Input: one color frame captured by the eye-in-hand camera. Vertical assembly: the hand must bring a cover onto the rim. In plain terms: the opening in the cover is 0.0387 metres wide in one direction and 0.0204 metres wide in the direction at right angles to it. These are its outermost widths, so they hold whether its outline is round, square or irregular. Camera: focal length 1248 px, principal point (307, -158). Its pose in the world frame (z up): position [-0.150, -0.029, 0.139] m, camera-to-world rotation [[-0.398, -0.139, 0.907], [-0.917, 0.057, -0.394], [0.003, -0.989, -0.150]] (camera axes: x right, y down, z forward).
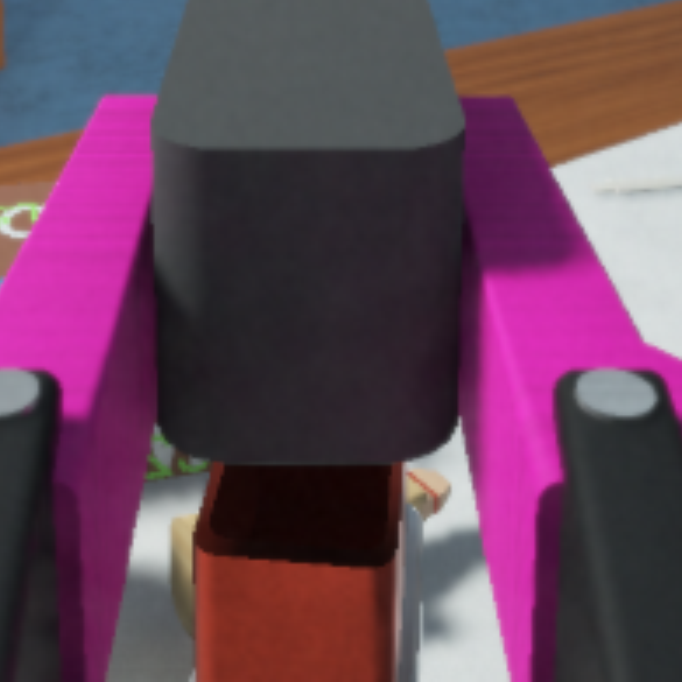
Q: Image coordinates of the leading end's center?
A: (307, 313)
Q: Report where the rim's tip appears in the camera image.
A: (313, 433)
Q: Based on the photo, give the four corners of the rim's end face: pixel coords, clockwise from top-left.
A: (252, 331), (410, 341), (396, 571), (186, 553)
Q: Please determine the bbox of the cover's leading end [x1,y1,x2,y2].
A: [149, 207, 466, 465]
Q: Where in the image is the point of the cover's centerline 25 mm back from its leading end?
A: (307, 61)
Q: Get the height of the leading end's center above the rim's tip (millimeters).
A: 16.7 mm
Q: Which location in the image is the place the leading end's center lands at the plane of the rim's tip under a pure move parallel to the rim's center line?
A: (307, 474)
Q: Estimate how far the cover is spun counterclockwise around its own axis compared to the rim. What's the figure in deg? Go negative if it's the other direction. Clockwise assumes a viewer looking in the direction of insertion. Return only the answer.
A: +7
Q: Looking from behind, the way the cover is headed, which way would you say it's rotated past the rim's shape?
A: Counterclockwise.
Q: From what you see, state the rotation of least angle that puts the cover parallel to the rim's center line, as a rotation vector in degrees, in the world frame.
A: [1, 2, 0]
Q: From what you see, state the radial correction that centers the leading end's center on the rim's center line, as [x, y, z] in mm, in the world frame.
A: [5.6, -3.2, 0.0]
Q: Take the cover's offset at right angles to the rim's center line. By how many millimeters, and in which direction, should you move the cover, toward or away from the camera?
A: 6.4 mm away from the camera
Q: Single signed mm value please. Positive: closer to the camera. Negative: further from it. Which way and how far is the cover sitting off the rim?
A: 6.4
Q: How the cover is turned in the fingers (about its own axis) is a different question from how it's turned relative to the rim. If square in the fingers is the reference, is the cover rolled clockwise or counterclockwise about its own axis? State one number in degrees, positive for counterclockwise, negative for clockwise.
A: 0
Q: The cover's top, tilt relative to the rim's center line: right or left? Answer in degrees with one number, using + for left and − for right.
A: 0
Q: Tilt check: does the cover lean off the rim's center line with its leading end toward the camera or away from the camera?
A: away
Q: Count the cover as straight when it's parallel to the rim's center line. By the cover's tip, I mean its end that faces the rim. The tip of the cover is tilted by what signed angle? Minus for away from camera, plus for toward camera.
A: -2°
